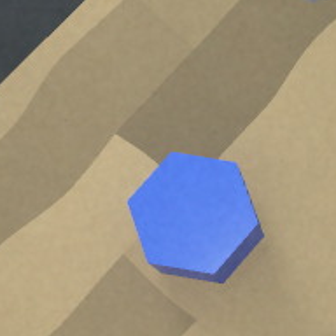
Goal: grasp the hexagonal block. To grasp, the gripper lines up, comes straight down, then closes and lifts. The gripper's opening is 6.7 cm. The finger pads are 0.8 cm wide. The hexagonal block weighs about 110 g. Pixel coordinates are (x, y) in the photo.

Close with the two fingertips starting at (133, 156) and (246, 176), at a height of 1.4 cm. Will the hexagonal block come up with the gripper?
No.
